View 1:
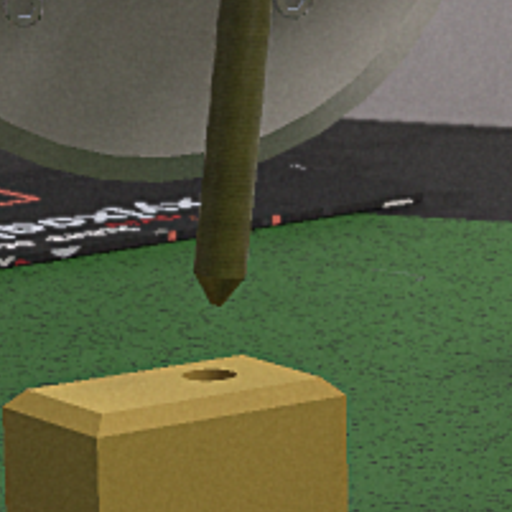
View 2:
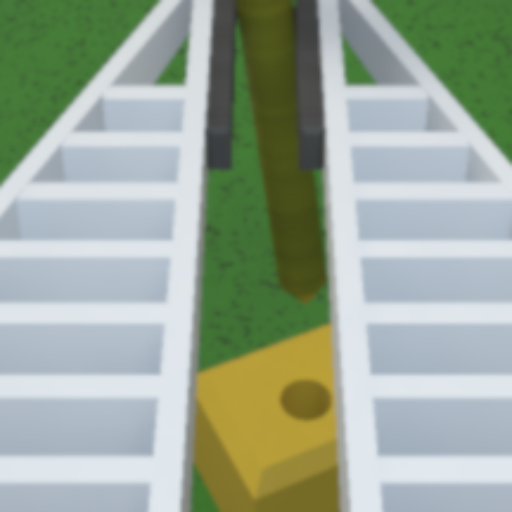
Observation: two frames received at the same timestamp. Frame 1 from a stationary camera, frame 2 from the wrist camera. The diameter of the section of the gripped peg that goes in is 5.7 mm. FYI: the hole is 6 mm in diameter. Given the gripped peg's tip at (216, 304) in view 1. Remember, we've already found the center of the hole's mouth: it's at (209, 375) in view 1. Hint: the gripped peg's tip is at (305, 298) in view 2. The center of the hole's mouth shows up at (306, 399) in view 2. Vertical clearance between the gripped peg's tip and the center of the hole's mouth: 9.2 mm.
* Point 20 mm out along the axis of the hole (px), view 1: (205, 195)
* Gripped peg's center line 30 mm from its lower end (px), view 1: (243, 28)
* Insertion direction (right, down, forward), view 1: [0.00, 0.98, 0.21]
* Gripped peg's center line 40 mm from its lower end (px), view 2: (266, 17)
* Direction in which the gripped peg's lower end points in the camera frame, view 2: [0.11, 0.83, 0.55]
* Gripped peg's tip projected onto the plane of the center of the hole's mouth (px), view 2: (304, 352)
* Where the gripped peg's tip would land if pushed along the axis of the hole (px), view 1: (218, 388)

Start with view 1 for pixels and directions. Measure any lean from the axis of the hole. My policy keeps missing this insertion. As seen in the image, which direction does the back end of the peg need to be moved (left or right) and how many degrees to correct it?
Left, 7 degrees

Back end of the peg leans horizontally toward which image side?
Right

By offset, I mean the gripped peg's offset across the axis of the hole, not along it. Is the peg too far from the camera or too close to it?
Too close to the camera, by 7 mm.

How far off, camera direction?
7 mm too close to the camera.

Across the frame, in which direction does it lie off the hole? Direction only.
right
